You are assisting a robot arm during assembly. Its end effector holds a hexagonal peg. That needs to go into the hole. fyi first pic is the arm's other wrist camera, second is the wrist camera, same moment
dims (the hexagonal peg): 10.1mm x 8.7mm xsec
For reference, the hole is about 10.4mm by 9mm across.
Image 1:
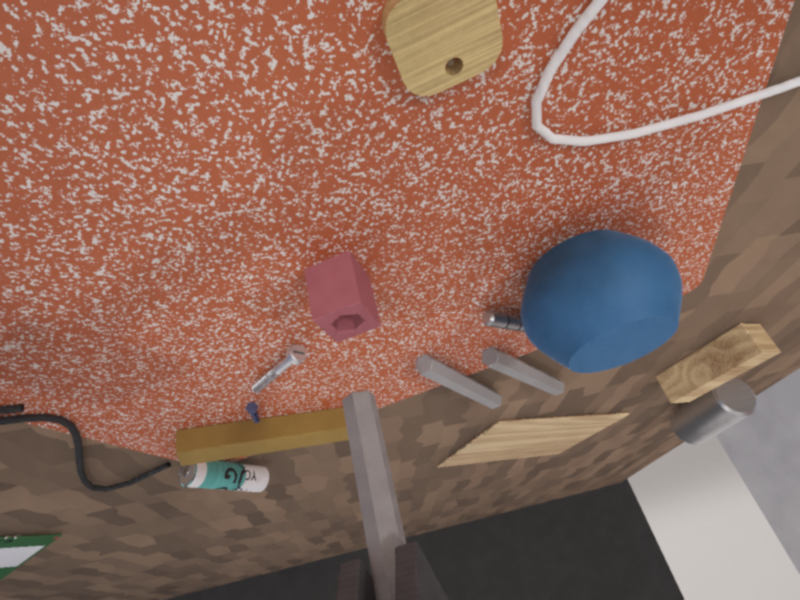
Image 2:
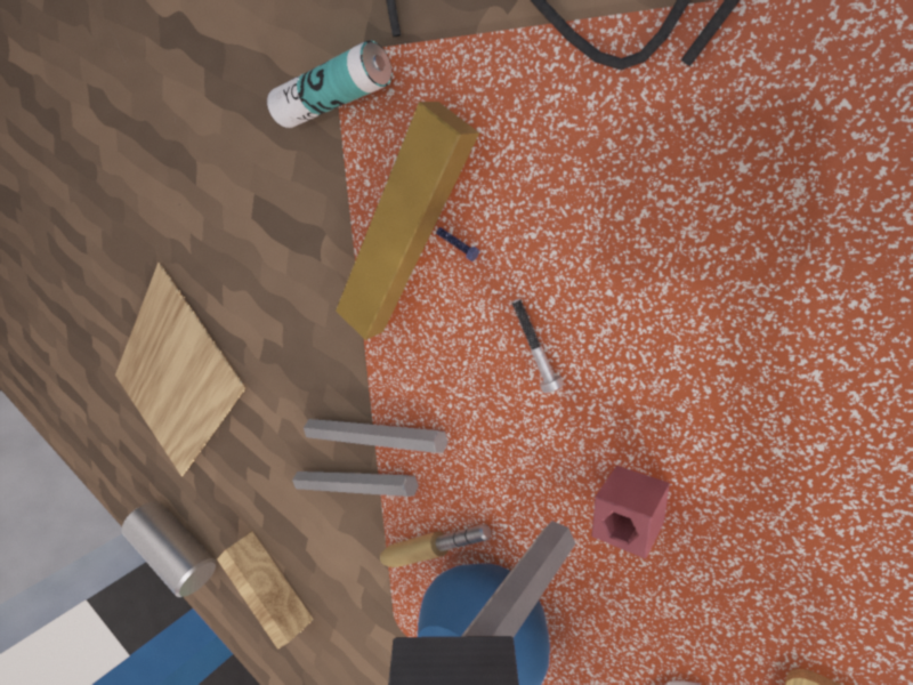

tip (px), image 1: (358, 396)
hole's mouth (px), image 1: (348, 324)
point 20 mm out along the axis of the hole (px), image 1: (360, 384)
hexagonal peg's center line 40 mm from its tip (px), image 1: (386, 540)
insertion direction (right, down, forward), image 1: [-0.23, -0.80, 0.55]
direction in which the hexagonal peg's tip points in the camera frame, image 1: [-0.23, -0.80, 0.55]
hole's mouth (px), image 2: (619, 528)
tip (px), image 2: (559, 535)
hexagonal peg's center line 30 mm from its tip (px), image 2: (507, 608)
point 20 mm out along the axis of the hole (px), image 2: (594, 570)
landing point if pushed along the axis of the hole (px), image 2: (584, 500)
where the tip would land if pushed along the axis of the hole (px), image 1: (348, 344)
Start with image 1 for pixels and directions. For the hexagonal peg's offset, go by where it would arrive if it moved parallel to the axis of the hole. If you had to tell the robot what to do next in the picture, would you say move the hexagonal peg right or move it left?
I'd say move it right.
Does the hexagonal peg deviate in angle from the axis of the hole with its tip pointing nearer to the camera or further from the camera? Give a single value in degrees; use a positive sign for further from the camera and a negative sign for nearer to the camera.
0
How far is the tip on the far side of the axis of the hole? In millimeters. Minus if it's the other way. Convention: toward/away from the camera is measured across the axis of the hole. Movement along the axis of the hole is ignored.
+12.5
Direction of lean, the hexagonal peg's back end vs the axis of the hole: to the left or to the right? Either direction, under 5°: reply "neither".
neither
